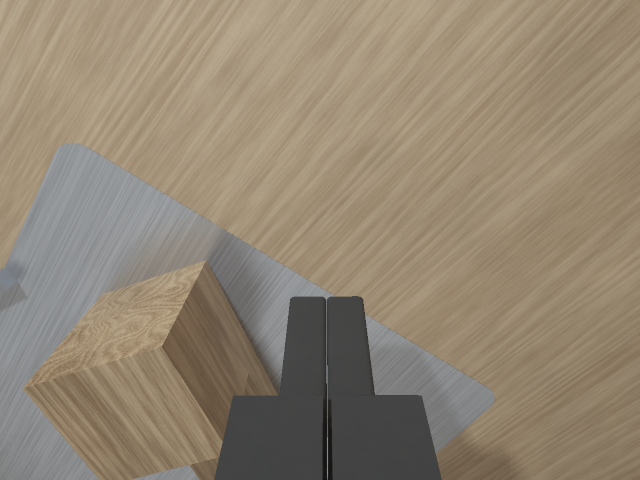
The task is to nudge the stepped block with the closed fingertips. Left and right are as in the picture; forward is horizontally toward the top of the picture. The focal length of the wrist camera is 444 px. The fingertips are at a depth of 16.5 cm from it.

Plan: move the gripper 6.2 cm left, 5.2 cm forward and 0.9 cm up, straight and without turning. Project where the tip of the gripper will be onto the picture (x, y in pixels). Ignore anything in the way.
[122, 185]

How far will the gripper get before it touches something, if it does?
All the way

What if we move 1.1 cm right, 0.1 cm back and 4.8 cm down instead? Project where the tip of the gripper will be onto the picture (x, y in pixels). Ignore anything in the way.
[350, 254]

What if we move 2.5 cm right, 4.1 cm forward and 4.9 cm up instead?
[437, 285]
